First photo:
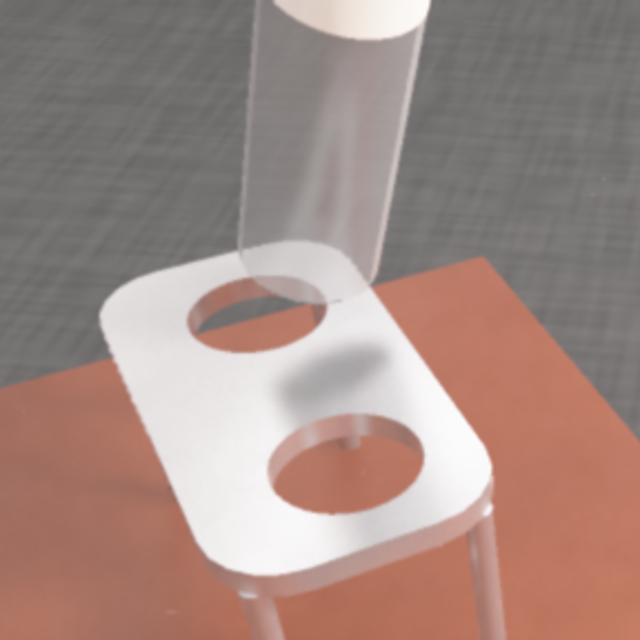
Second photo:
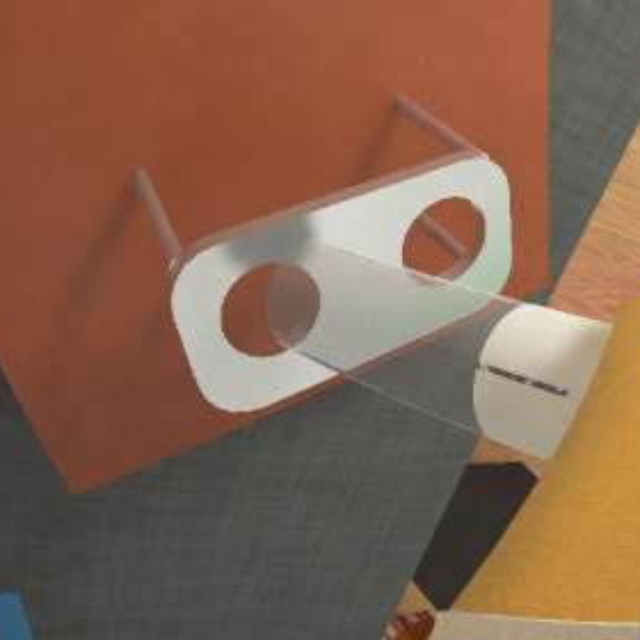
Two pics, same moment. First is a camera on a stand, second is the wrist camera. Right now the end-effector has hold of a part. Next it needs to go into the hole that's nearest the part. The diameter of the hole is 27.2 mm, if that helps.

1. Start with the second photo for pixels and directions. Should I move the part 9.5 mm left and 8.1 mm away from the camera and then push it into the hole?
No. Tilt the part's tail end 19.9° left and 3.6° away from the camera, pivoting on its leading end. Then make that move, and guide it straight in.
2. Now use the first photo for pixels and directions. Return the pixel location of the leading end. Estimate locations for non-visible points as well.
(308, 256)
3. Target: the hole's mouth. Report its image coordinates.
(257, 312)
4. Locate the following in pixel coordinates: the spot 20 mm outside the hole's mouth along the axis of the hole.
(236, 223)
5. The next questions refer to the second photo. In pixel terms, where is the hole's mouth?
(271, 311)
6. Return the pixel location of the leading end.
(308, 295)
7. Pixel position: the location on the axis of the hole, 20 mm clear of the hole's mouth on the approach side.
(303, 358)
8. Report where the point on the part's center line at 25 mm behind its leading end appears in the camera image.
(382, 325)
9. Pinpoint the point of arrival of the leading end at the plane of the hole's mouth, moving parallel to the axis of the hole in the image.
(286, 266)
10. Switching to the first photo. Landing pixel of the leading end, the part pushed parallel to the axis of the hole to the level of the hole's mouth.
(320, 315)
